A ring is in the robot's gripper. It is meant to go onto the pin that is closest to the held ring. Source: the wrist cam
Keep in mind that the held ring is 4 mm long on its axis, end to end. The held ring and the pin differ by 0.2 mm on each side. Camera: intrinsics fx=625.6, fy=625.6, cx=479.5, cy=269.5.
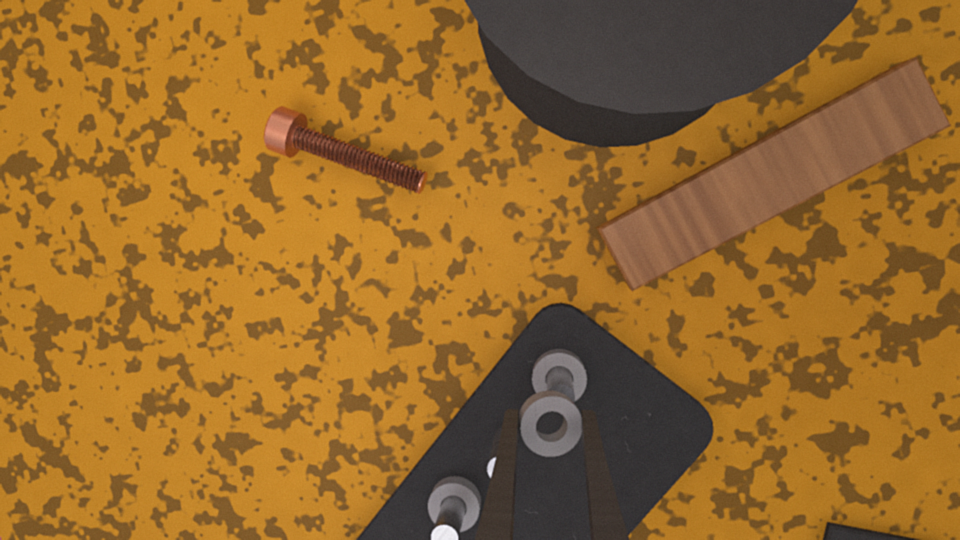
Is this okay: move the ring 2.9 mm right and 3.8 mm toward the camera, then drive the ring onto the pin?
No. Swing the ring's tail end 10° left, pivoting on its leading end. Then make that move, and slide it straight on.

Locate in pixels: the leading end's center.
x=548, y=419

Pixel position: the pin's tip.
x=560, y=397

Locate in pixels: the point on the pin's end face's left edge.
x=546, y=398

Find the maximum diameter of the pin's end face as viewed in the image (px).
29 px

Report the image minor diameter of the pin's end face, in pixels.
27 px

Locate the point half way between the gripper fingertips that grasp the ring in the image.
x=549, y=416

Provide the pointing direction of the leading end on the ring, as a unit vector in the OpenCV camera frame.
[-0.07, -0.12, 0.99]

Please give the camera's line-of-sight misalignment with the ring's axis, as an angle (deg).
22°

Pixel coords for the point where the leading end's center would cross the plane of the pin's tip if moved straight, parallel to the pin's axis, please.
x=548, y=414
